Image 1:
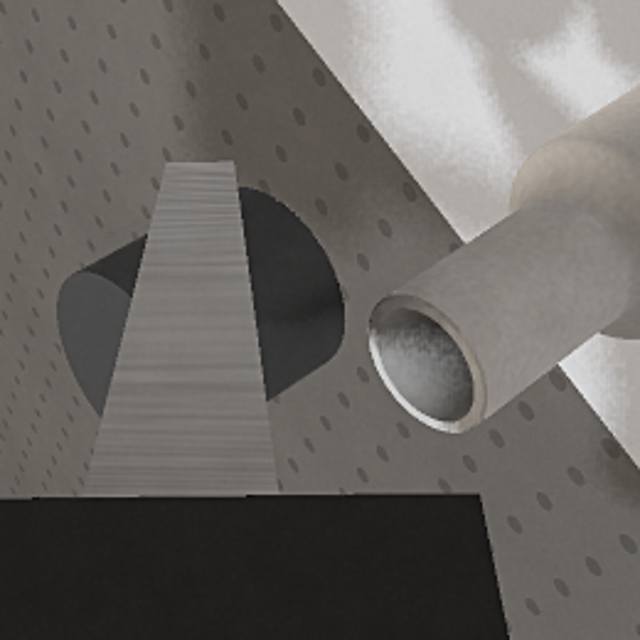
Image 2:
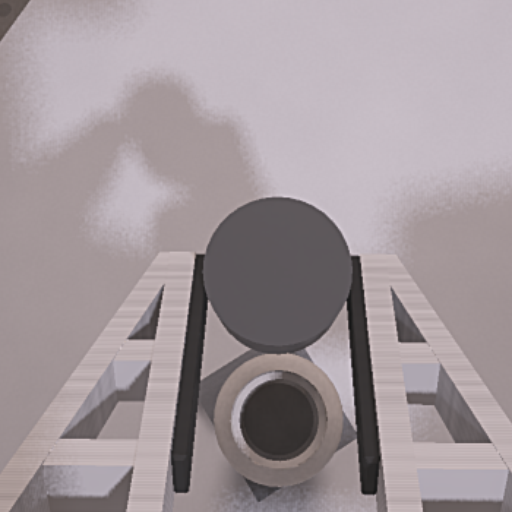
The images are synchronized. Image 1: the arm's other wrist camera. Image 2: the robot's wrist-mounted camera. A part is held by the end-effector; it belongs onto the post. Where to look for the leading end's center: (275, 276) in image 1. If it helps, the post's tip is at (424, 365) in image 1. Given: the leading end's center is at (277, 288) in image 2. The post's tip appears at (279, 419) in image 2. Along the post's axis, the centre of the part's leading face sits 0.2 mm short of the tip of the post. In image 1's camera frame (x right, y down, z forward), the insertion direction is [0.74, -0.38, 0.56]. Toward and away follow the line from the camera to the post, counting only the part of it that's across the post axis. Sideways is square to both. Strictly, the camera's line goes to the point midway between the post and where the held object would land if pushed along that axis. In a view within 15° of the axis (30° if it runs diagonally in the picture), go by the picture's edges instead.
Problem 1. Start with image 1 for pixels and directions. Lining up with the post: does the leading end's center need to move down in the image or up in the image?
down
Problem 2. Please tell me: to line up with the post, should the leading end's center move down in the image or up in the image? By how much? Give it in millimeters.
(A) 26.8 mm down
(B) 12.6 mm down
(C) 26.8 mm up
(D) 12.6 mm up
B
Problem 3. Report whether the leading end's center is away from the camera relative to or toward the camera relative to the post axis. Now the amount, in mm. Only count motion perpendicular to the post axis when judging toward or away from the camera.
away, 10.6 mm
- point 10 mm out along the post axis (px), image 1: (336, 427)
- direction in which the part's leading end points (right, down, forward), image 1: [0.74, -0.38, 0.56]
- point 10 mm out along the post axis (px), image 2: (279, 420)
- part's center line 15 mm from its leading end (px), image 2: (277, 272)
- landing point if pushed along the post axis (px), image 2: (277, 288)
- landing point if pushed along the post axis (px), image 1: (276, 275)
